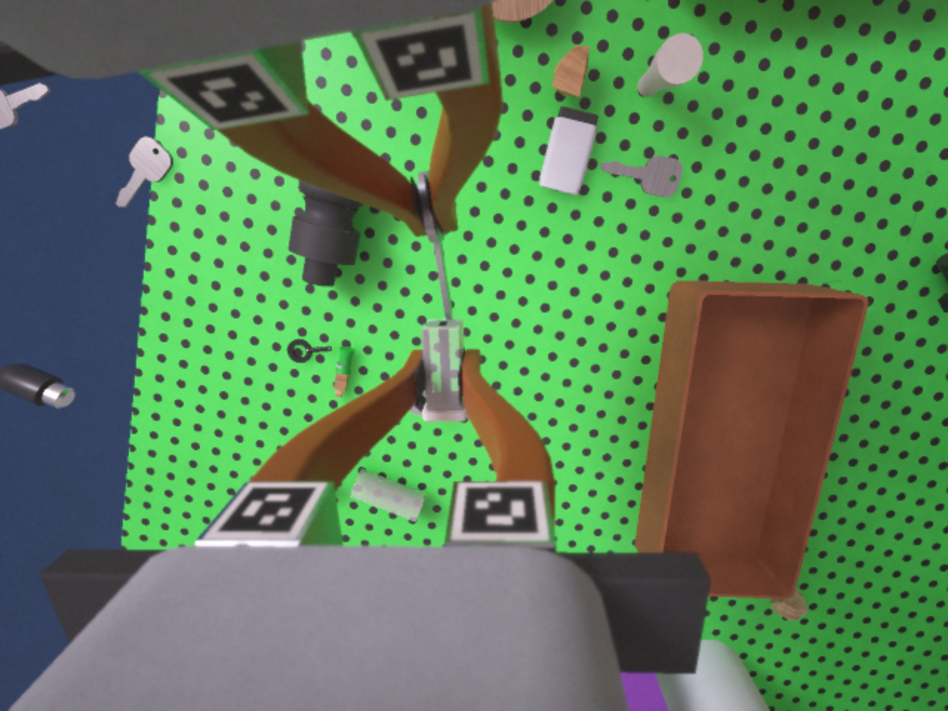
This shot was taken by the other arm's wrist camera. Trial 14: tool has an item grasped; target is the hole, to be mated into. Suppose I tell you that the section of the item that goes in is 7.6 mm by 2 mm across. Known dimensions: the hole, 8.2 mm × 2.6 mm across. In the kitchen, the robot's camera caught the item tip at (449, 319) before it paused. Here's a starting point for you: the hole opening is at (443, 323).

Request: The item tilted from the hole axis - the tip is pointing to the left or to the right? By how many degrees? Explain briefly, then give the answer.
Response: Tip at (449, 319)
50 mm back along its center line: (427, 176)
If it were straight, that would be at (443, 174)
The difference has a component of 15.7 px to the left
At about 2.95 px/mm, that's 15.7 / 2.95 = 5.3 mm
Its rear end leans asin(5.3 / 50) = 6° that way, so its tip points to the right
Answer: right, 6°
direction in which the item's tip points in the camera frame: [0.14, 0.95, 0.27]
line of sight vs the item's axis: 79°
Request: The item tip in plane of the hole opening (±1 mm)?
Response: yes
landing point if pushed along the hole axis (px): (449, 320)
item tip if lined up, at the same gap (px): (443, 322)
